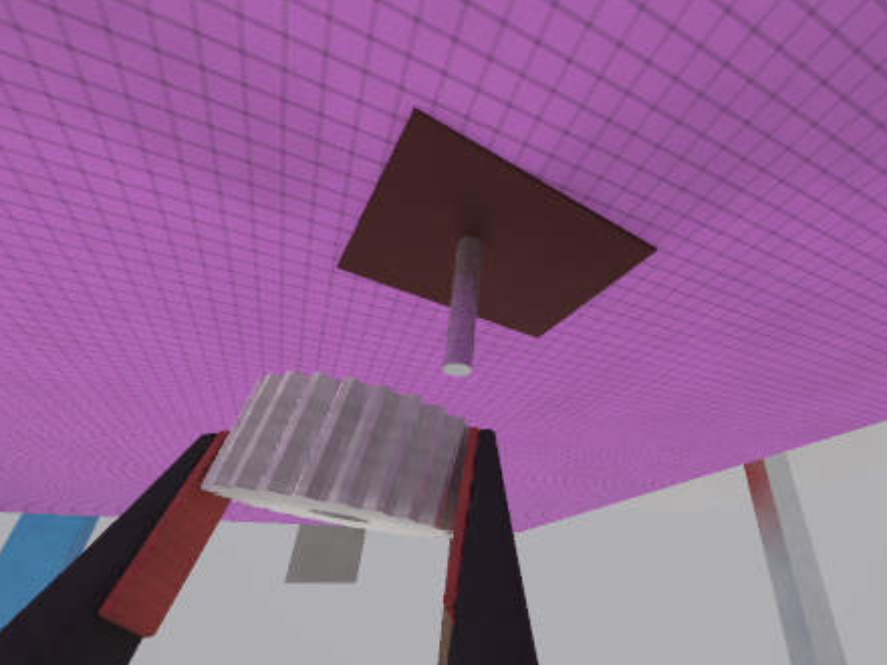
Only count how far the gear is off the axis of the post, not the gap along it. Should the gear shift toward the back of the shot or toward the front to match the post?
Toward the back
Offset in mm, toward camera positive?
32 mm
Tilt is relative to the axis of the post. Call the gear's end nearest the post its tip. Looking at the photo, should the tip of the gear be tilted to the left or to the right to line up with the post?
To the left.
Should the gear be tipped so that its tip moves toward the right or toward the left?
Its tip should move toward the left.
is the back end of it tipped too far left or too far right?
left
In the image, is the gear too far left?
Yes
